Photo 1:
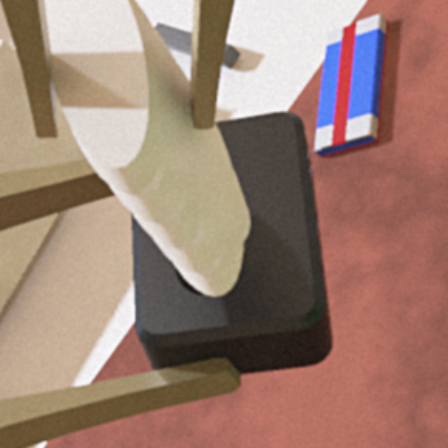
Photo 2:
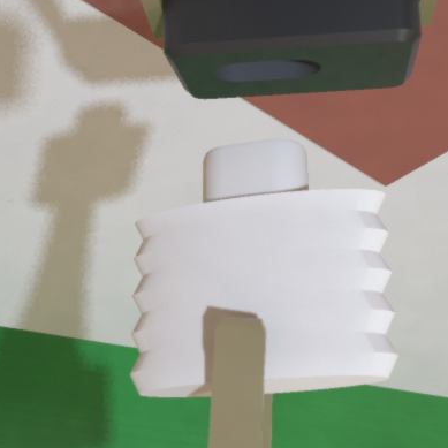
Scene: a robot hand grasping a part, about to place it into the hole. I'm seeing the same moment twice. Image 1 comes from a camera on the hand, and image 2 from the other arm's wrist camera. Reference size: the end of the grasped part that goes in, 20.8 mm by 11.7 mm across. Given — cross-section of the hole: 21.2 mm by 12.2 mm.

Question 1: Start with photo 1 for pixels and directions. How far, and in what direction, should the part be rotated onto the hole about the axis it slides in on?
12 degrees clockwise

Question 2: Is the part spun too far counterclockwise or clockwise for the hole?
Counterclockwise

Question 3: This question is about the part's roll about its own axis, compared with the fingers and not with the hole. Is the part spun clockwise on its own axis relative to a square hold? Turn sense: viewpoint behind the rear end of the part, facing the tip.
No

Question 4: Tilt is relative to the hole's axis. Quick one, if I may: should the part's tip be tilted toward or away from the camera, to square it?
Away

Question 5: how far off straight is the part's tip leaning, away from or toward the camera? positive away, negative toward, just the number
-2°

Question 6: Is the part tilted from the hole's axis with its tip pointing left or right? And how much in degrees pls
Right, 12°

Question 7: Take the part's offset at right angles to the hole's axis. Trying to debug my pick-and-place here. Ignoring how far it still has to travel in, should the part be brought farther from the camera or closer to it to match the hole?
Farther
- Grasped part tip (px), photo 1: (212, 210)
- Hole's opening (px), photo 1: (208, 244)
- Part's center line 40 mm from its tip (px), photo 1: (108, 69)
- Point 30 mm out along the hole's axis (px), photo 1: (176, 146)
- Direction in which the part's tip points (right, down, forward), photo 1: [0.48, 0.45, 0.76]
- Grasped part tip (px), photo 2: (254, 153)
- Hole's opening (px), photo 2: (267, 70)
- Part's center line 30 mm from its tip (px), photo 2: (257, 302)
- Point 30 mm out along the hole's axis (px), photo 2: (274, 222)
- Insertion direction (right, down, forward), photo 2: [-0.03, -0.98, 0.19]
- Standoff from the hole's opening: 16 mm
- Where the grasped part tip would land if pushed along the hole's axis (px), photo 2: (251, 76)
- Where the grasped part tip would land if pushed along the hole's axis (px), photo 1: (227, 258)

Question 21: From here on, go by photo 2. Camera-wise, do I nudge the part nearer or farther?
nearer

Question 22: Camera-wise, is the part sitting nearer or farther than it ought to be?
farther
